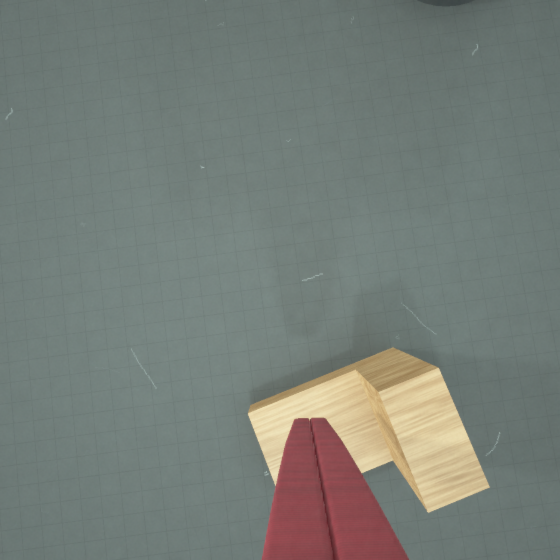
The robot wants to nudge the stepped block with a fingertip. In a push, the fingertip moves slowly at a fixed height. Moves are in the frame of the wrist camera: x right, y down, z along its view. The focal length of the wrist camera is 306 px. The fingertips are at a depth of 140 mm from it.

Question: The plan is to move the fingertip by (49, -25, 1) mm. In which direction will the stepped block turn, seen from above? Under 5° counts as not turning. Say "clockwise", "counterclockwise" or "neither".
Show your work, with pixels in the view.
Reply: The push goes from (309, 423) to (417, 369).
In the view, it goes mostly right.
The center of mass is at (372, 421). Projected to the push's height, it's at (391, 447).
The push's line passes above the center of mass.
Pushing right, above the center of mass, turns it clockwise.
Answer: clockwise

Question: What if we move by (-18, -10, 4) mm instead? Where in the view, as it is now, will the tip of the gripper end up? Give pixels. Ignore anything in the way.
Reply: (271, 397)

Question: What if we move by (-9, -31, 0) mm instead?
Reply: (290, 356)

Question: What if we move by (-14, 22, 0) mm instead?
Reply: (279, 472)

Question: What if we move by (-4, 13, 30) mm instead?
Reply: (297, 421)

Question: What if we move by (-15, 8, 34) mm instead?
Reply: (278, 409)

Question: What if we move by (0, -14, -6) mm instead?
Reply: (311, 398)
